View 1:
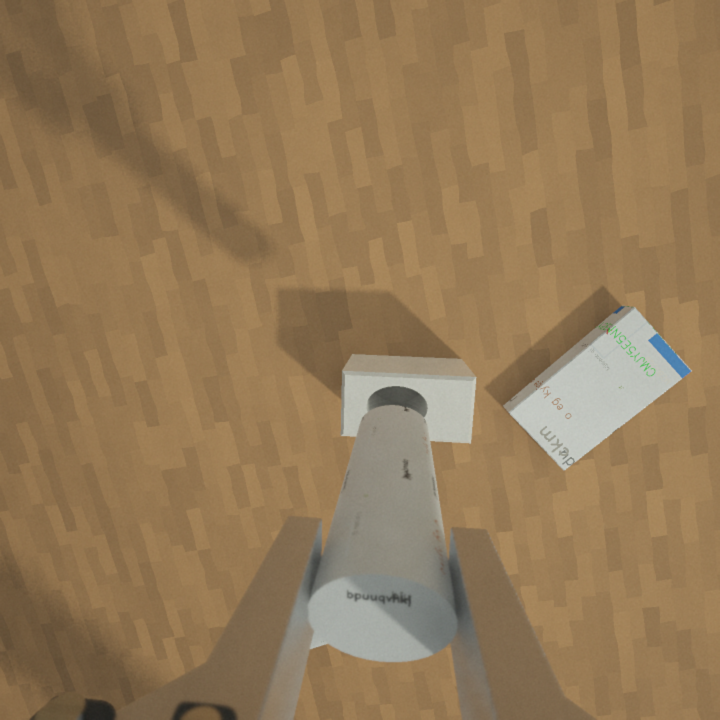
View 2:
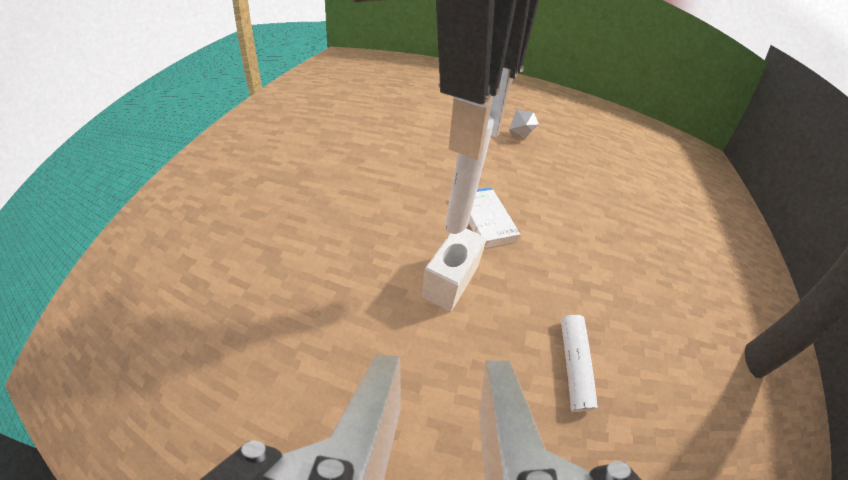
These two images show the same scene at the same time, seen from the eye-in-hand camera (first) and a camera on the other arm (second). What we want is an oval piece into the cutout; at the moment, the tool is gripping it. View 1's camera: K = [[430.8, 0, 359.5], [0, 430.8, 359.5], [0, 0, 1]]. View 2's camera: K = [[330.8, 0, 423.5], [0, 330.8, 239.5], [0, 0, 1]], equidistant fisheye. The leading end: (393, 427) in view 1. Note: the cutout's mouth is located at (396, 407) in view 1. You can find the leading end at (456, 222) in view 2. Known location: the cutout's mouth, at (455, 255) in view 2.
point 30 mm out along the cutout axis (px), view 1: (396, 427)
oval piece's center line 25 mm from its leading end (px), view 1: (391, 453)
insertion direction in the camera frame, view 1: [0.09, -0.18, 0.98]
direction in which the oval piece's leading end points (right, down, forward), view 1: [0.10, -0.20, 0.97]
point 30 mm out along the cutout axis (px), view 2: (460, 233)
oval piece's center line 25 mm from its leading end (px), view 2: (461, 201)
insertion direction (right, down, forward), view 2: [-0.06, 0.65, 0.76]
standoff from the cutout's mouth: 42 mm
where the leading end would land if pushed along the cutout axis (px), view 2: (450, 254)
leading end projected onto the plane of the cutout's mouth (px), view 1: (394, 398)

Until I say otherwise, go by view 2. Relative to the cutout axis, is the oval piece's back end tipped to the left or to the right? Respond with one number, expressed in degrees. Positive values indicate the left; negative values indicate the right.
-1

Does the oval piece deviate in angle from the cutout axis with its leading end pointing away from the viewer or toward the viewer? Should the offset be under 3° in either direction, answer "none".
none

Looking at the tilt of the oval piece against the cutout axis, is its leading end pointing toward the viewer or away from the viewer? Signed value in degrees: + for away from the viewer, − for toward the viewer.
1

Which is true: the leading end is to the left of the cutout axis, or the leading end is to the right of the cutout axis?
left

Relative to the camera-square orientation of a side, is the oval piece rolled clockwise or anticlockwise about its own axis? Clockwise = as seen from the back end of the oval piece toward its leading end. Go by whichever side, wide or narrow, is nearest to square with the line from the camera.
clockwise
